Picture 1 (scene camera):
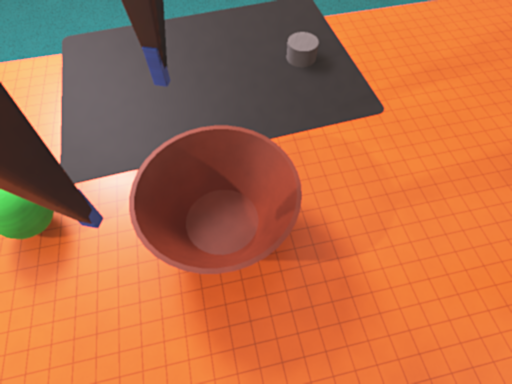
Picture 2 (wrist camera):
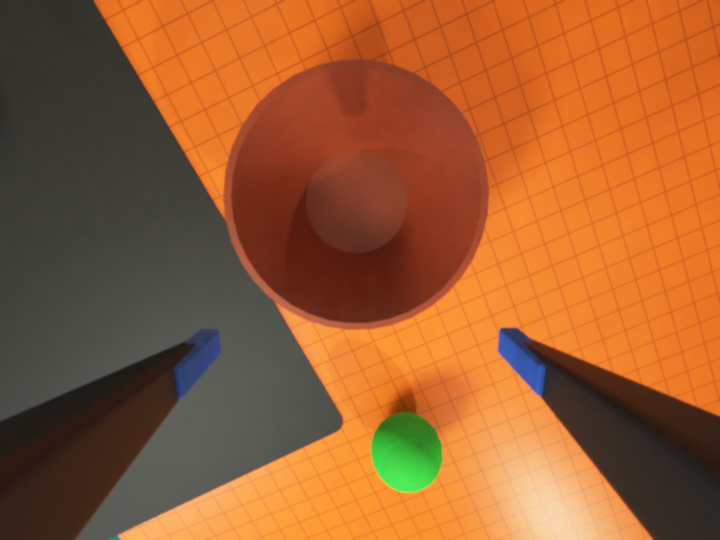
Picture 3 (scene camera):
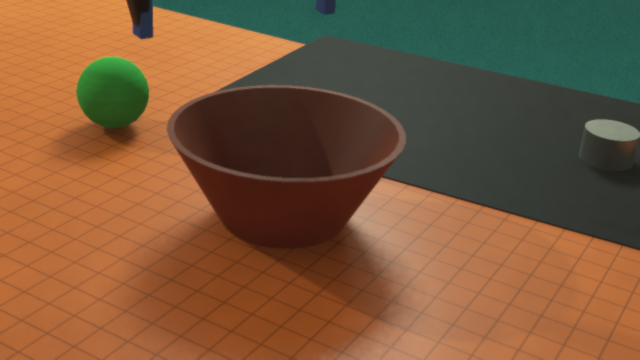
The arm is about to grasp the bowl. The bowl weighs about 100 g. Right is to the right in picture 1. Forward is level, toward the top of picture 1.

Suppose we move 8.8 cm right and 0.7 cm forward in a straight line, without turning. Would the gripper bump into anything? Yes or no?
No
